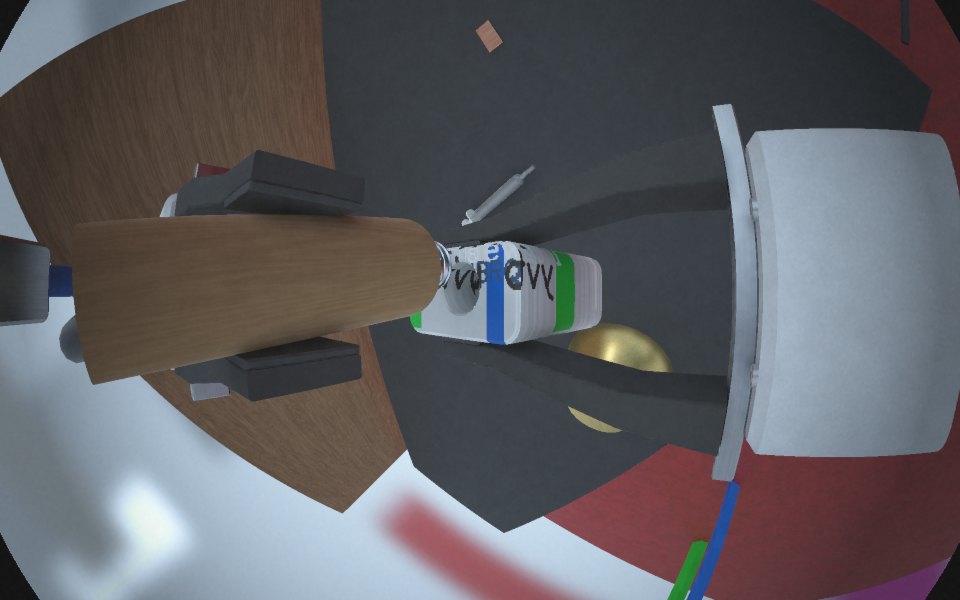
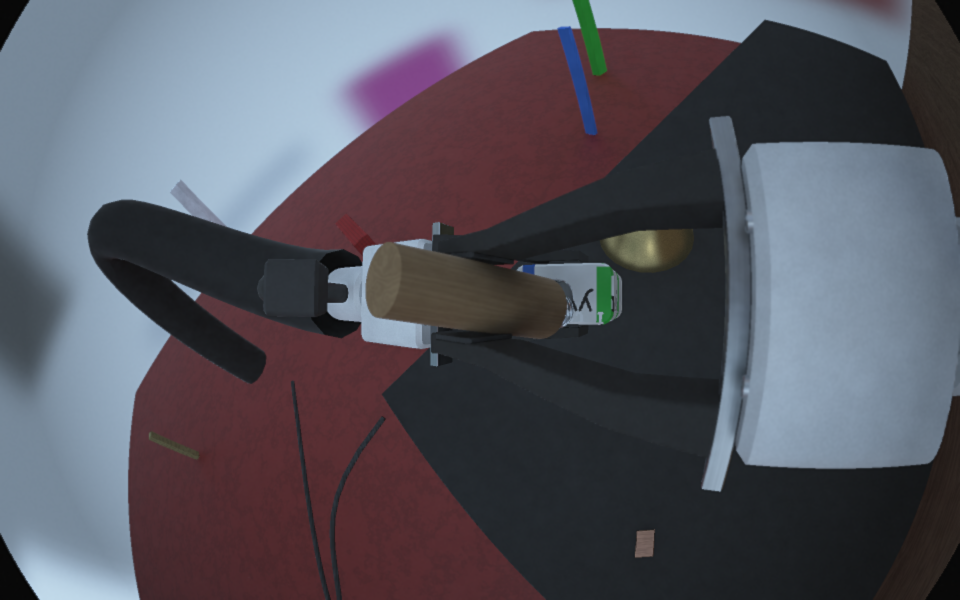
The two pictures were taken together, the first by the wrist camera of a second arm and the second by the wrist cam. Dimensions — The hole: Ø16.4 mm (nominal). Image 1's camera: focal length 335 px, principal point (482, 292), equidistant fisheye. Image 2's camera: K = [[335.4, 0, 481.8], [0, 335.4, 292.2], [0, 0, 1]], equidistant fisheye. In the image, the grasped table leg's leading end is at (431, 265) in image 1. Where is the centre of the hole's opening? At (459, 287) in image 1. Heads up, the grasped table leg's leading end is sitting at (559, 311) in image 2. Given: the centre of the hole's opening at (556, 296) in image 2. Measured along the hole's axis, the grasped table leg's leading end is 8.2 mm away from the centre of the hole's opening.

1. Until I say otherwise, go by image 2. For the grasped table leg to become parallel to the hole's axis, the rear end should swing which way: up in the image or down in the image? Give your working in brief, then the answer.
Tip at (559, 311)
50 mm back along its center line: (483, 297)
If it were straight, that would be at (520, 315)
The difference has a component of 17.2 px up in the image
At about 2.97 px/mm, that's 17.2 / 2.97 = 5.8 mm
Its rear end leans asin(5.8 / 50) = 7° that way, so its tip points down in the image
Answer: down
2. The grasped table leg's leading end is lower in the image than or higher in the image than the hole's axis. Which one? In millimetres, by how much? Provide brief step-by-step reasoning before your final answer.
Tip at (559, 311), hole at (556, 296)
Gap along the axis ≈ 8.2 mm
Pushed straight in, it lands at (563, 310)
Its miss has a component of 14.2 px down in the image
Scale that way ≈ 2.05 px/mm
Offset = 14.2 / 2.05 = 6.9 mm
Answer: lower, 6.9 mm
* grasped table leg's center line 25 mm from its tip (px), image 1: (375, 269)
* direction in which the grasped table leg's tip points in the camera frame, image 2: [0.71, 0.14, 0.69]
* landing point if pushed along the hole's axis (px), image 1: (451, 266)
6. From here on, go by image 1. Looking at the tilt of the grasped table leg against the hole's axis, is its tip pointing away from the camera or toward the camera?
away
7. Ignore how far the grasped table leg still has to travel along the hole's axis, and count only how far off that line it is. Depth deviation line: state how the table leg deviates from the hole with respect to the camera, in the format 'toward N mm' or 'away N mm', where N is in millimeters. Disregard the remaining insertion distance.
away 4.4 mm
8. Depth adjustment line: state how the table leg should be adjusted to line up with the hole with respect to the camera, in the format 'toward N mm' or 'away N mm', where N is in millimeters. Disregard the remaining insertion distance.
toward 4.4 mm
